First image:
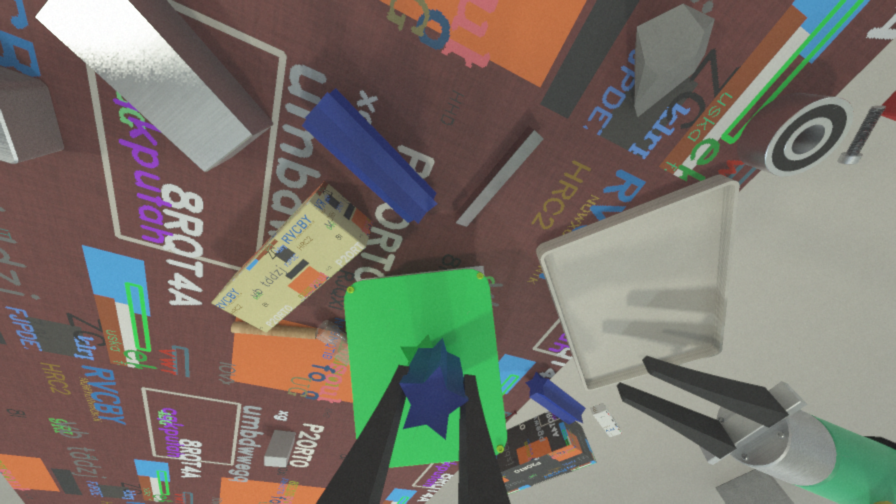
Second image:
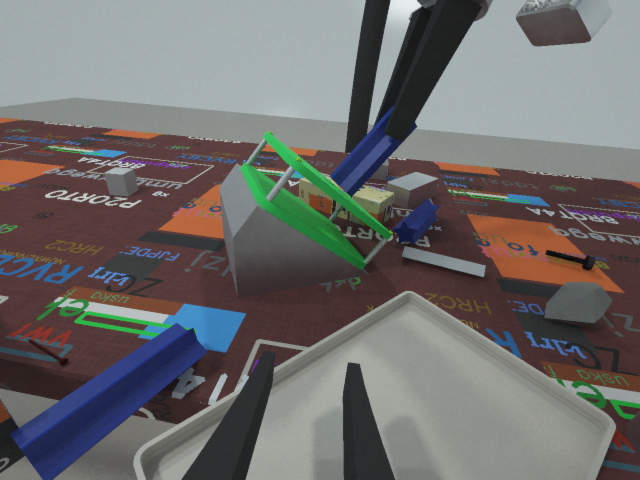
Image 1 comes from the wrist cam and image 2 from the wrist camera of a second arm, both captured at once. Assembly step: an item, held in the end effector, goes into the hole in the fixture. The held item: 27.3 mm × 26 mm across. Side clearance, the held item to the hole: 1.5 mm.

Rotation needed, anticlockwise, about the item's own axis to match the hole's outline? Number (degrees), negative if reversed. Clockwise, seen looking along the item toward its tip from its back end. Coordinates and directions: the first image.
1
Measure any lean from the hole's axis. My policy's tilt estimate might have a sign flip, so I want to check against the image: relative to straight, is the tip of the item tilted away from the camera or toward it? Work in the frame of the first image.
The tip is tilted away from the camera.
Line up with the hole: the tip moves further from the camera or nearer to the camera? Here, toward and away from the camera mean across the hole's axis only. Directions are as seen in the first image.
further
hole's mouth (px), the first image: (422, 360)
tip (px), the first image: (437, 359)
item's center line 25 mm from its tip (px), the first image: (436, 368)
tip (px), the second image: (339, 186)
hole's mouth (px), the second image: (333, 185)
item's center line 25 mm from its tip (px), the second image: (359, 165)
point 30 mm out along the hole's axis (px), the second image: (354, 158)
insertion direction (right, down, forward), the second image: [-0.62, 0.76, 0.18]
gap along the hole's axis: 2.9 mm
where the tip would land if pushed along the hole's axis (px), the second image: (337, 189)
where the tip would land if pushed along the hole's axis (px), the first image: (437, 358)
